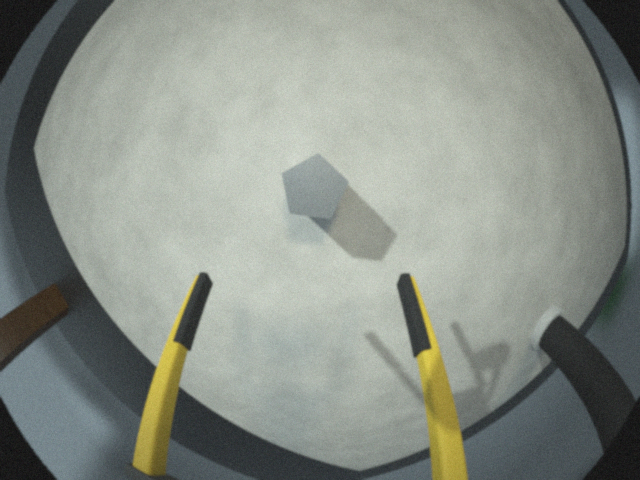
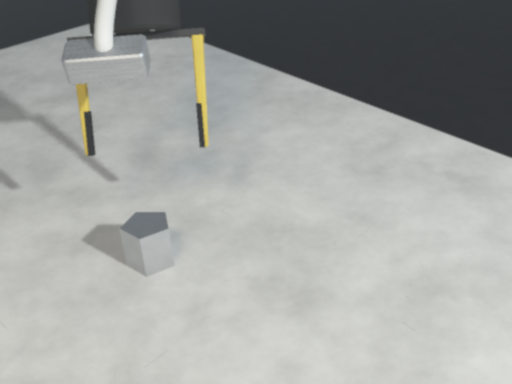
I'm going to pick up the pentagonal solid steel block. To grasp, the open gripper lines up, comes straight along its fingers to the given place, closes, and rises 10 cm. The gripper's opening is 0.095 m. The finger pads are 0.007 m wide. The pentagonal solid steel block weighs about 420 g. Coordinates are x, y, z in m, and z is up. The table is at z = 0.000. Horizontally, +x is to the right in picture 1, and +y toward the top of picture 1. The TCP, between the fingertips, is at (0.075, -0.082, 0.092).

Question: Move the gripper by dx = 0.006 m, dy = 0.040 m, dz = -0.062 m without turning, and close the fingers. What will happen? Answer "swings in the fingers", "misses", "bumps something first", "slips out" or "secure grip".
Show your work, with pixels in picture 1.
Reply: Open fingertips: (250, 190) and (382, 189)
Their height above the table: 0.030 m
Way in: clear.
The fingers overlap it by 0.014 m from their tips.
Width at the pads: 0.041 m
Once gripped, the pads press on it about 20° from head-on.
Weight: about 420 g
Center of mass: (314, 186)
The pads can hold that.
Answer: secure grip

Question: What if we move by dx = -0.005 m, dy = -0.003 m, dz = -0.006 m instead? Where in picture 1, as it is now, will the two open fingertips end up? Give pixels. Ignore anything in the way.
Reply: (208, 277) and (385, 278)

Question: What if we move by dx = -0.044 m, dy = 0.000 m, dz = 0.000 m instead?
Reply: (151, 272) and (307, 280)

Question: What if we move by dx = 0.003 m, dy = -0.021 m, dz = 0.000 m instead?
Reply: (223, 311) and (398, 313)

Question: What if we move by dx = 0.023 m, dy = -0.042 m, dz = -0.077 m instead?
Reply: (282, 283) and (389, 282)

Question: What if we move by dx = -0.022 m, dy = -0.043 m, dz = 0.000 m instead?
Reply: (195, 335) and (348, 345)

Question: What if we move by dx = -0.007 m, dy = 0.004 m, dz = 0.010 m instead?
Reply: (189, 278) and (391, 281)

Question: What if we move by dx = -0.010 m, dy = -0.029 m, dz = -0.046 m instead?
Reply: (232, 285) and (359, 287)

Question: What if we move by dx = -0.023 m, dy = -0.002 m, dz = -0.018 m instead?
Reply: (192, 265) and (347, 268)
